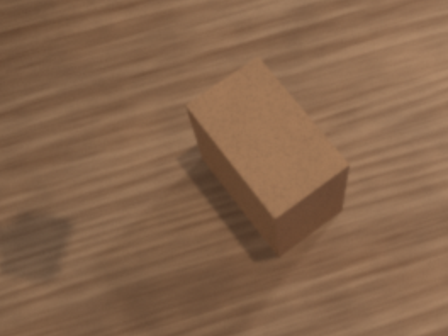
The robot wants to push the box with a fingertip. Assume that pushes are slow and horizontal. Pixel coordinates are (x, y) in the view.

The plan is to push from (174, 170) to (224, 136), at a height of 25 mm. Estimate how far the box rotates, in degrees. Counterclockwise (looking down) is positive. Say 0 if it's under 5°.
-17
